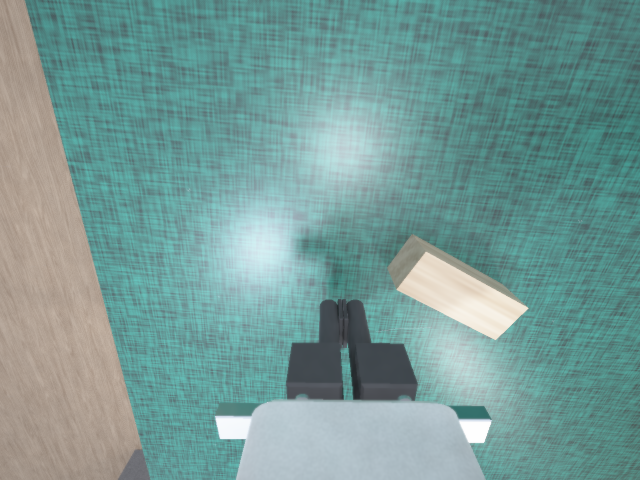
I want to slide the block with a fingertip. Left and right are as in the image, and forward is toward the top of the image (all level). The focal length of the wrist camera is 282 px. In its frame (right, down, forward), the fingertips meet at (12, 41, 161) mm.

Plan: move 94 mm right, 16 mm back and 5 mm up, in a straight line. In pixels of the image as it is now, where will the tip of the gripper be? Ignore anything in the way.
(505, 342)

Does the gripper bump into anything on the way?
Yes.
